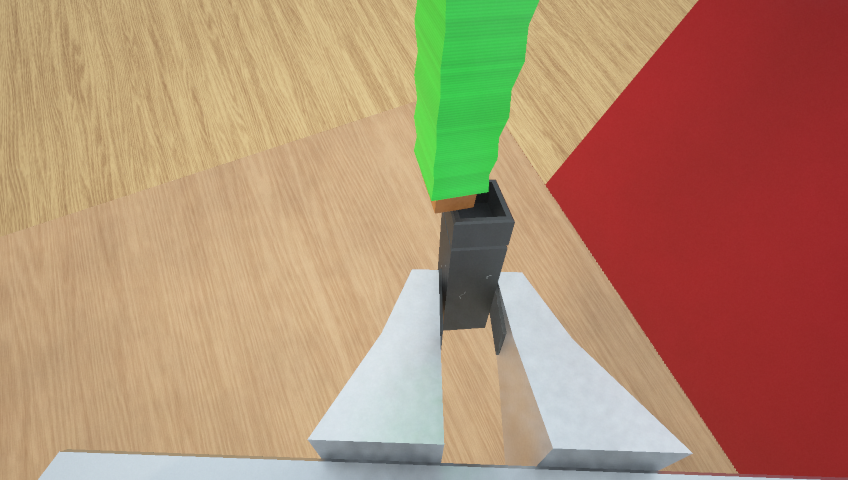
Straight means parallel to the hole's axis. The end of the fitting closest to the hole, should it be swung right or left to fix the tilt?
It should be swung right.

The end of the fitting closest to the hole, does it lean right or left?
It leans left.

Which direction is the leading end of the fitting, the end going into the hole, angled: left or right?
left

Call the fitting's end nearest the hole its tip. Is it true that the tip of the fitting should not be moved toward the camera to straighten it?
No

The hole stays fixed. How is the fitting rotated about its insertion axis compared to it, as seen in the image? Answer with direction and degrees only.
counterclockwise 9 degrees

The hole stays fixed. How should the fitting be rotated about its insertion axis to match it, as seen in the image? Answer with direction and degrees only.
clockwise 9 degrees

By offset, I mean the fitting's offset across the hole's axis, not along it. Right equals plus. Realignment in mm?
6.4 mm

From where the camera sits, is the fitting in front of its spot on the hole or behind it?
in front
